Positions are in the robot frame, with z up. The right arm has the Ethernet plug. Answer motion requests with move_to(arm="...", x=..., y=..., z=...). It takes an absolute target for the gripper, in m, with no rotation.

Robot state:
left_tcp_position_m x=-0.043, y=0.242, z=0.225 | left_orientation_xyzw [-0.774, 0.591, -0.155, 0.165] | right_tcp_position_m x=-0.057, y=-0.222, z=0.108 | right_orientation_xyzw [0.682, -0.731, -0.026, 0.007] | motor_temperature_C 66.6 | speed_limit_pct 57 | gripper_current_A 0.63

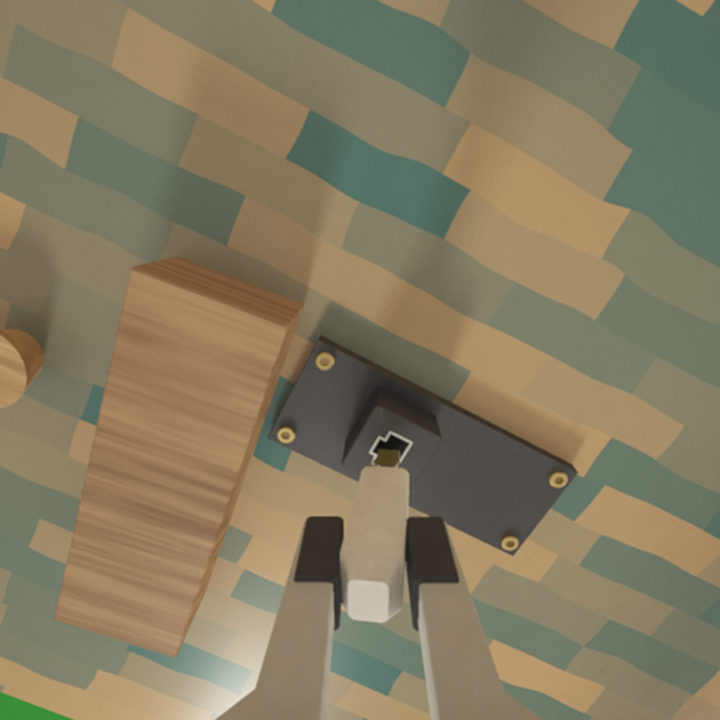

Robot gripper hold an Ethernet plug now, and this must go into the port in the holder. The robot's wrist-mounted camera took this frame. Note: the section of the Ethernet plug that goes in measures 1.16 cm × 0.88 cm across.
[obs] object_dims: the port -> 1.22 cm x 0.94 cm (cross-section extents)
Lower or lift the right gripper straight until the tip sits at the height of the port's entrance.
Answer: move_to(arm="right", x=-0.057, y=-0.222, z=0.100)
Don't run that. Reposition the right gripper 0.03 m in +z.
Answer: move_to(arm="right", x=-0.057, y=-0.222, z=0.138)
